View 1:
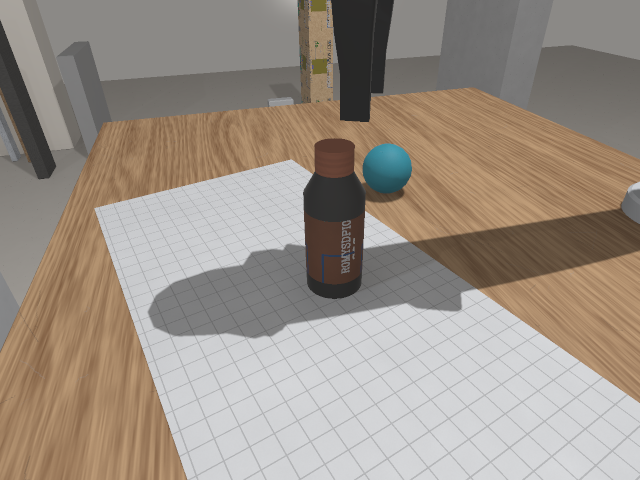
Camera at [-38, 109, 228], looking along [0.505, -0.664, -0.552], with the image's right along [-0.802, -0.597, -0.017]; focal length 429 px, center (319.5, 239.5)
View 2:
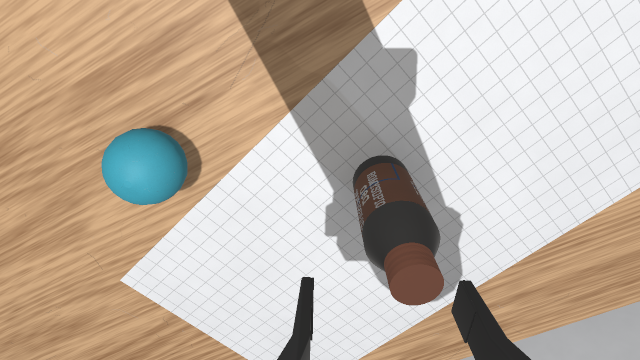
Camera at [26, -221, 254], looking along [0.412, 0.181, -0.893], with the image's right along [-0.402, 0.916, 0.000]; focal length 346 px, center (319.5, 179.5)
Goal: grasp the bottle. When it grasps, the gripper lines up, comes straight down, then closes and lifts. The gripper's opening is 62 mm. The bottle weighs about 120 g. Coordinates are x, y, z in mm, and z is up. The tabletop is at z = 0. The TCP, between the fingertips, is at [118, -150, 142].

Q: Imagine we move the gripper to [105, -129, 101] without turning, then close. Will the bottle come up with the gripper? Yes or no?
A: No

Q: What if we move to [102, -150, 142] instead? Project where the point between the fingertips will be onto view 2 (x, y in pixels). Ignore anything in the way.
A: [402, 269]

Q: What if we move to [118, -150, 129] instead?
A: [380, 275]

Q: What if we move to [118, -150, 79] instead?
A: [367, 216]

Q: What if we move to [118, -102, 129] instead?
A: [465, 303]

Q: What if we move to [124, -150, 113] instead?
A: [369, 261]

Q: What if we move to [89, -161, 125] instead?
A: [386, 214]

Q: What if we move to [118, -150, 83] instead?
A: [367, 220]
